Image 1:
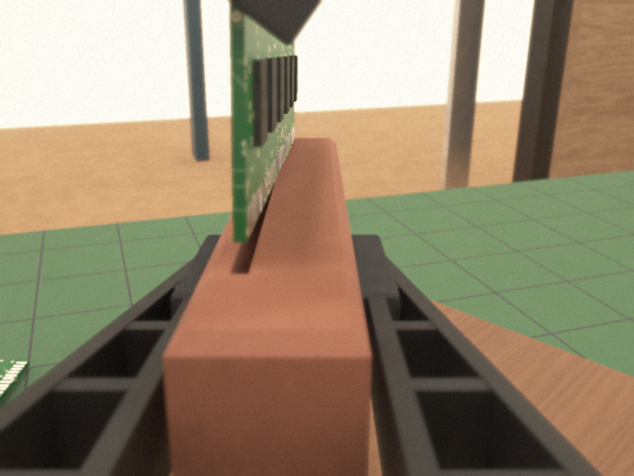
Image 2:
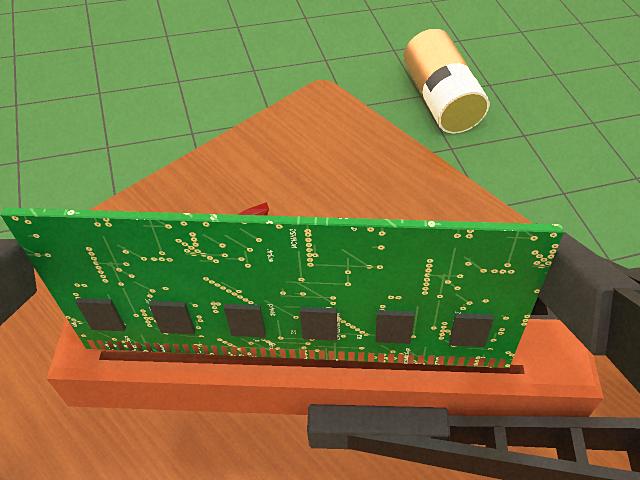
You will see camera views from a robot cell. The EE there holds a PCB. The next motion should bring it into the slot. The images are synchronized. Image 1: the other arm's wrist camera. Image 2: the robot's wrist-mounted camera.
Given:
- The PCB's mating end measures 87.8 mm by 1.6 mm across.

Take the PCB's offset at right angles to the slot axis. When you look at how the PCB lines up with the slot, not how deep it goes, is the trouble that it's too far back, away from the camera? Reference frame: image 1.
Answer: Yes
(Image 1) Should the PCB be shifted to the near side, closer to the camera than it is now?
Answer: Yes
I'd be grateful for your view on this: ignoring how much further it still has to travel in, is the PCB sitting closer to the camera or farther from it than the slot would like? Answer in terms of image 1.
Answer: farther
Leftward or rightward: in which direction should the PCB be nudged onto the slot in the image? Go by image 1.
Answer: Leftward
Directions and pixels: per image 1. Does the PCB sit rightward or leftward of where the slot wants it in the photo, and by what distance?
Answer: Rightward, 1.2 mm
